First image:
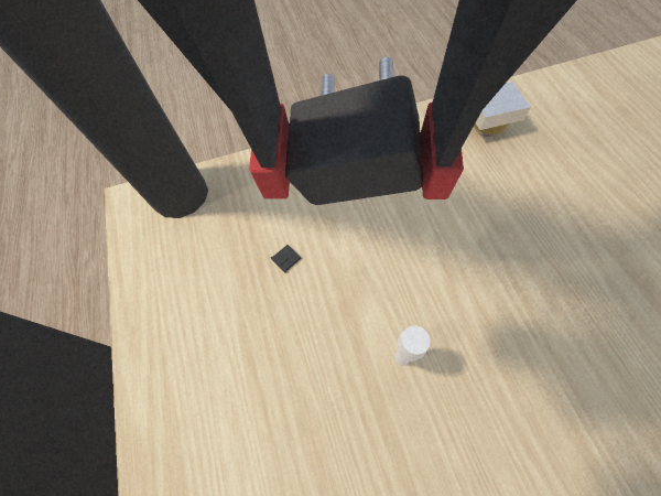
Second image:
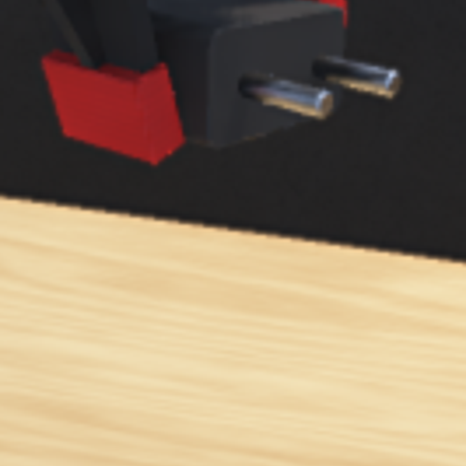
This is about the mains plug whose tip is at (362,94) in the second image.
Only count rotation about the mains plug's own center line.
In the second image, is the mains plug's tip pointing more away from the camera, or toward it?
toward
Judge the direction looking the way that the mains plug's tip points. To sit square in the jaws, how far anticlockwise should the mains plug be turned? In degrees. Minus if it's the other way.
-18.2
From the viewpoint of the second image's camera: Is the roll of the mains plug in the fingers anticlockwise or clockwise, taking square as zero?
clockwise
